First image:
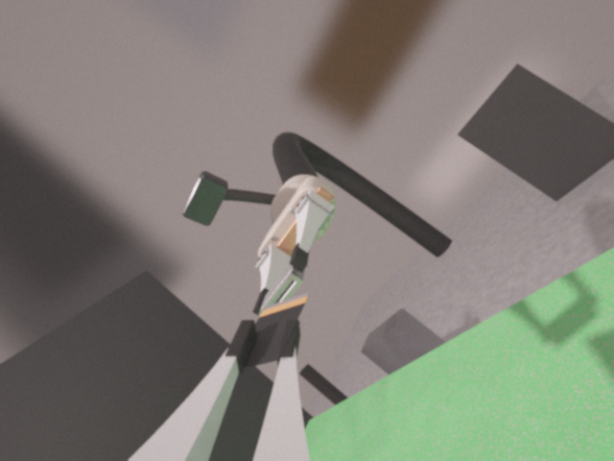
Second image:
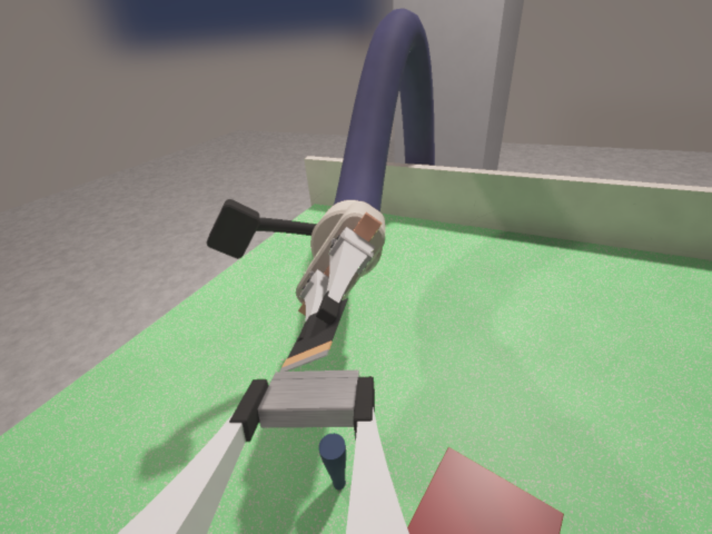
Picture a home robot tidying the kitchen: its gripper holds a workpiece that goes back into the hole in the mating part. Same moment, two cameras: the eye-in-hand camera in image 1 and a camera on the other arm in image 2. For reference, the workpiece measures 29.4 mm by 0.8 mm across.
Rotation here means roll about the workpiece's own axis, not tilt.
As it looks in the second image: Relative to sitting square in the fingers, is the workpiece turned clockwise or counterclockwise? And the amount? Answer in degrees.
24 degrees clockwise
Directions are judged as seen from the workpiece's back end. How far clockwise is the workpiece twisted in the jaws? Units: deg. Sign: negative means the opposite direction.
-24
